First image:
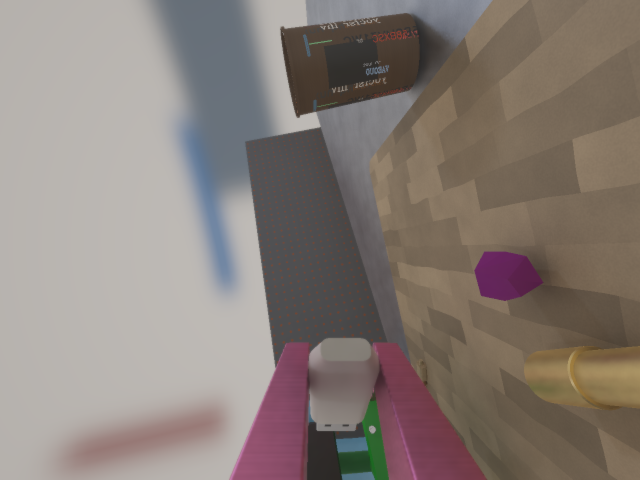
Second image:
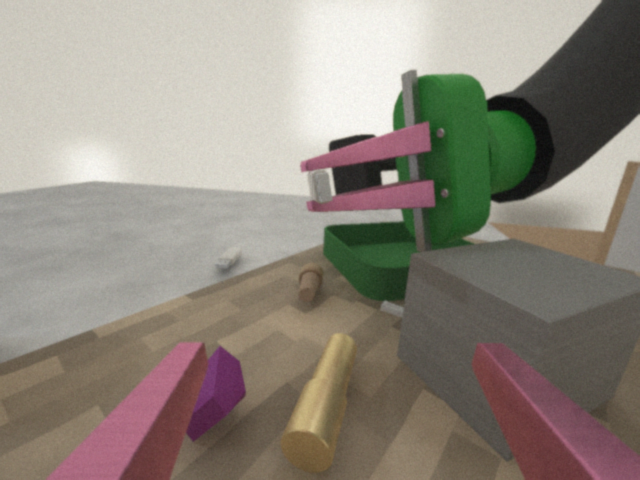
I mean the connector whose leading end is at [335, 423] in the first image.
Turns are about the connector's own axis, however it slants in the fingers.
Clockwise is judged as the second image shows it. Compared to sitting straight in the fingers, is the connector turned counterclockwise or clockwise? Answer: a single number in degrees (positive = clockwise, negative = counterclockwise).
0
